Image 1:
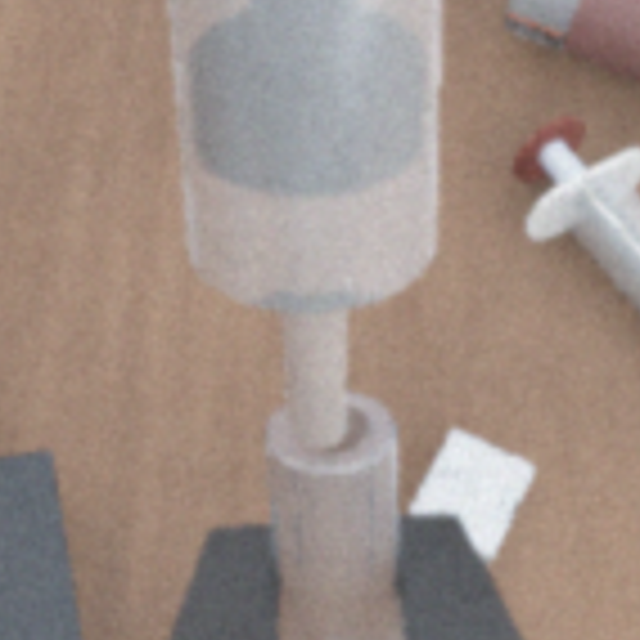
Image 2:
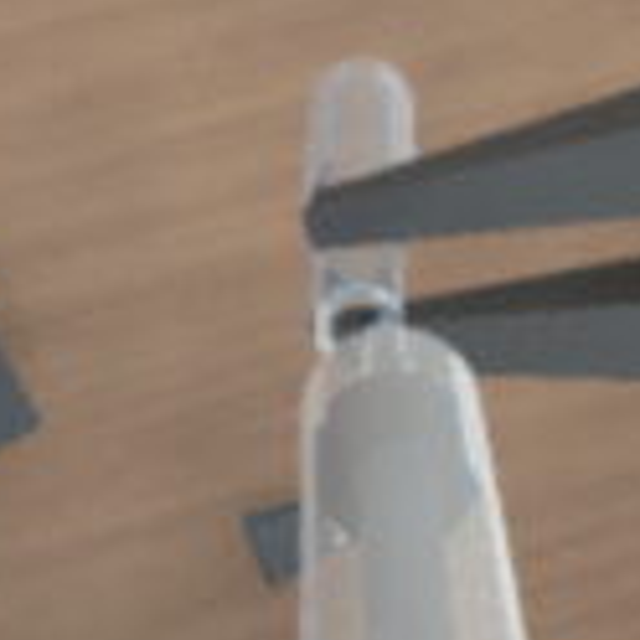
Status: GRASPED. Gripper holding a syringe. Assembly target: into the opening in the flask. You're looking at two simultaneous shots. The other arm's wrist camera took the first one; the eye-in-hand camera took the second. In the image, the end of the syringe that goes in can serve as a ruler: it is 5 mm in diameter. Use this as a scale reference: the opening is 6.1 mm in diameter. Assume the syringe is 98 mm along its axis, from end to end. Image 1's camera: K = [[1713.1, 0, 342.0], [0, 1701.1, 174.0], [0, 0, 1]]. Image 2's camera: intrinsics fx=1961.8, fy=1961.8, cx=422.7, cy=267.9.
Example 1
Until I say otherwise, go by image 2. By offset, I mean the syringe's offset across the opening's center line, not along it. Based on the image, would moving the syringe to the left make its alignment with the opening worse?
No

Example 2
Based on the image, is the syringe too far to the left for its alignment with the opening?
No

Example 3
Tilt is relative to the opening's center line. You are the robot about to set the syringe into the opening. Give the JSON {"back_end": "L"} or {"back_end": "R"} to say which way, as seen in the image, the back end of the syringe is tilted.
{"back_end": "R"}
